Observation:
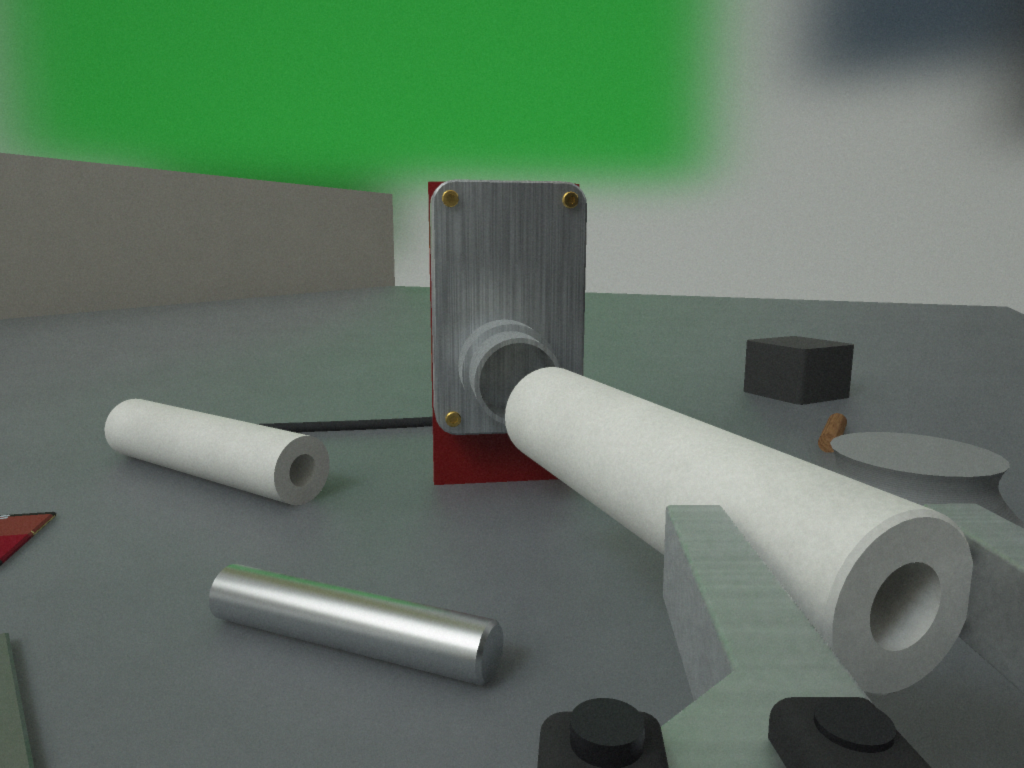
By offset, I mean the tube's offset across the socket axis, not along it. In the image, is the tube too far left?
No
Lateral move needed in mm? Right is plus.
-1 mm
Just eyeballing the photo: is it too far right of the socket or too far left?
It's too far right.
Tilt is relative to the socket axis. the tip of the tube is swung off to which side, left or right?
left
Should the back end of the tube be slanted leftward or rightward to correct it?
It should be slanted leftward.
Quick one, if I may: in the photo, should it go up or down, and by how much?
Up, 1 mm
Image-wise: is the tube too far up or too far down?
Too far down
